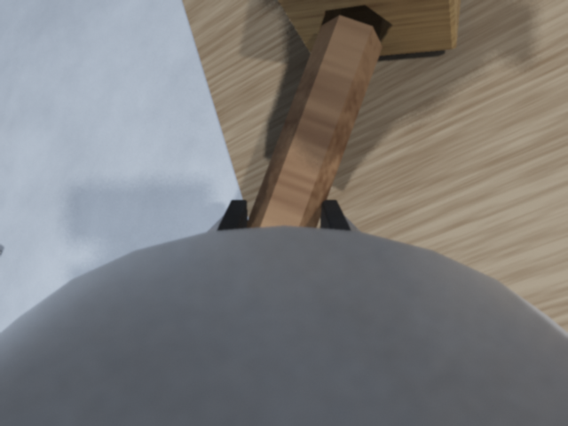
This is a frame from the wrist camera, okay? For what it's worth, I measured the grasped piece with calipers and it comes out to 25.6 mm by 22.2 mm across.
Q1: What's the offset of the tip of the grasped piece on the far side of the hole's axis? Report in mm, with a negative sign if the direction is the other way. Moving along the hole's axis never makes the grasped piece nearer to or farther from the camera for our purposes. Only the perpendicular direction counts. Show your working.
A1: Tip at (351, 36), hole at (353, 29)
Gap along the axis ≈ 3.7 mm
Pushed straight in, it lands at (352, 27)
Its miss has a component of 1.5 px to the near side
Scale that way ≈ 1.55 px/mm
Offset = 1.5 / 1.55 = 1.0 mm
Answer: -1.0
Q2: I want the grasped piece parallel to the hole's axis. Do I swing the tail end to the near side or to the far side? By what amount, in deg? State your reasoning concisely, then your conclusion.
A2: If it were straight, the grasped piece would be seen about 57° from end-on
It's seen about 61° from end-on
Its tail end leans 61 - 57 = 4° to the far side, so its tip points to the near side
Answer: Near side, 4°
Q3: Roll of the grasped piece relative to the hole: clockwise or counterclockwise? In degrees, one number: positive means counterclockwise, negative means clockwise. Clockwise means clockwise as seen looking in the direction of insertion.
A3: -24
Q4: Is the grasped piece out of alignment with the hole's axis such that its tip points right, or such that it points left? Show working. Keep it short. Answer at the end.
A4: Tip at (351, 36)
50 mm back along its center line: (308, 153)
If it were straight, that would be at (334, 157)
The difference has a component of 27.1 px left
At about 2.63 px/mm, that's 27.1 / 2.63 = 10.3 mm
Its tail end leans asin(10.3 / 50) = 12° that way, so its tip points right
Answer: Right
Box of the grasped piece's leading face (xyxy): [322, 16, 381, 53]
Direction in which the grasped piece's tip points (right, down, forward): [0.35, -0.94, 0.07]
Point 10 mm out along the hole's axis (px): (350, 52)
